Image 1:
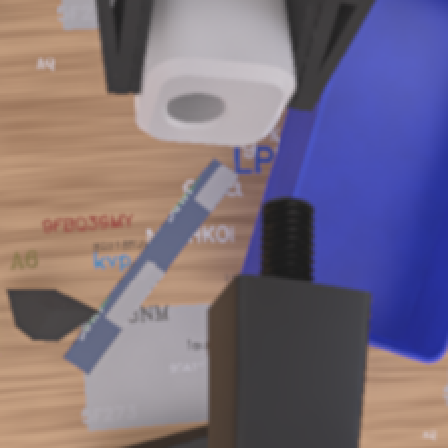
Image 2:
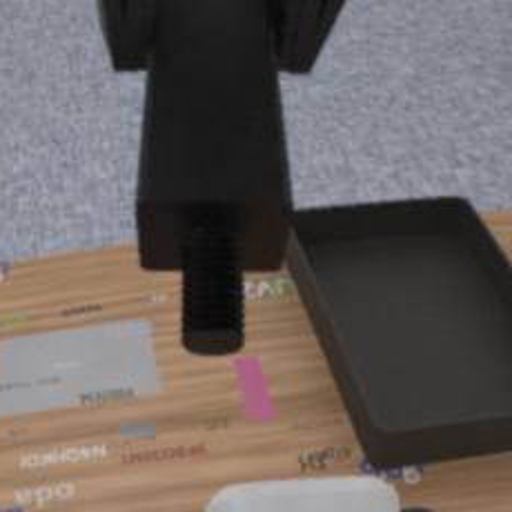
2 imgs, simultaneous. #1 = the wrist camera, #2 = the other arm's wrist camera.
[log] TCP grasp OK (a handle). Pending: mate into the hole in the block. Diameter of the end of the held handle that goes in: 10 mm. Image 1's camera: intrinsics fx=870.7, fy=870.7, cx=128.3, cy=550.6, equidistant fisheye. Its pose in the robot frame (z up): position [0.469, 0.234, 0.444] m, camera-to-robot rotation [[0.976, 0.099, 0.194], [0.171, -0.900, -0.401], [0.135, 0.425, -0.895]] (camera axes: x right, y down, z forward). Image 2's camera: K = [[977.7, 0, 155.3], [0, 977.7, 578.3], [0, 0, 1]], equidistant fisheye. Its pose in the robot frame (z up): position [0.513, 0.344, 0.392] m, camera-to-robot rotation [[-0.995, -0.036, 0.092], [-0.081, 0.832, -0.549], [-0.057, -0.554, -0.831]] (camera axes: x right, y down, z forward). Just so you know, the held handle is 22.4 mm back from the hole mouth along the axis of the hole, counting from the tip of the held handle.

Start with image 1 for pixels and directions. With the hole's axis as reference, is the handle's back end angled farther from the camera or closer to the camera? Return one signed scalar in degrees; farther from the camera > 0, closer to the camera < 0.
2.1
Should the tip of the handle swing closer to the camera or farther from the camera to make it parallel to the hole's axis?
farther
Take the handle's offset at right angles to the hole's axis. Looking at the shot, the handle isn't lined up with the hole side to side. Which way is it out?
Right
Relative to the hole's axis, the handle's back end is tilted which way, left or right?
left
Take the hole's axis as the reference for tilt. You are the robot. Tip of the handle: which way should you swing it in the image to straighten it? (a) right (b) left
b
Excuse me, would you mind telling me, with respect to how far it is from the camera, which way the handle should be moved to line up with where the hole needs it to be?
Farther from the camera
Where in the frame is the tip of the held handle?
[288, 206]
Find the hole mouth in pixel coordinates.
[196, 111]
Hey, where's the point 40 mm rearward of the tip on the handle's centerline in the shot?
[281, 424]
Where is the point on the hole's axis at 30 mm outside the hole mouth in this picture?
[204, 251]
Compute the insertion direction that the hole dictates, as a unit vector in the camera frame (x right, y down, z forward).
[-0.02, -1.00, 0.07]
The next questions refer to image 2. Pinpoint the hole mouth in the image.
[317, 492]
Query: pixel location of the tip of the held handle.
[212, 345]
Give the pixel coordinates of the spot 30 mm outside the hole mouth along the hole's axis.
[299, 307]
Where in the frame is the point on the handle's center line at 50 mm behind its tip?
[211, 80]
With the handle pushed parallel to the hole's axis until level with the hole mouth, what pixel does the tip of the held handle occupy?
[224, 491]
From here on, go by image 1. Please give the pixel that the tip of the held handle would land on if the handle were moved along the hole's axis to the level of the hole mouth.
[278, 103]
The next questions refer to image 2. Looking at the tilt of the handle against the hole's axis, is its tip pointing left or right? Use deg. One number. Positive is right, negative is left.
-4.1
